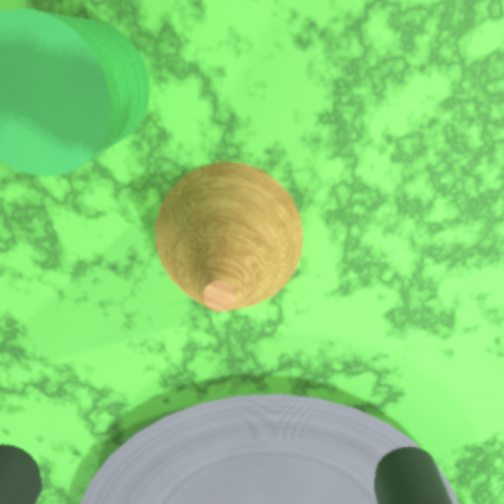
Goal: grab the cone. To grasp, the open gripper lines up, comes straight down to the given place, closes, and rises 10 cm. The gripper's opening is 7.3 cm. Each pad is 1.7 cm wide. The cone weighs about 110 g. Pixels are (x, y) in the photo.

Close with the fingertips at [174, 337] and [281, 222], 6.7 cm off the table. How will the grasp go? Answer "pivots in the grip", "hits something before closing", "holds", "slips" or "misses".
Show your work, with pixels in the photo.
Way in: clear.
The fingers overlap it by 2.1 cm from their tips.
Width at the pads: 2.9 cm
Once gripped, the pads press on it about 20° from head-on.
Weight: about 110 g
Center of mass: [226, 253], 0.2 cm horizontally from the middle of where it's gripped
The pads can hold that.
Answer: holds
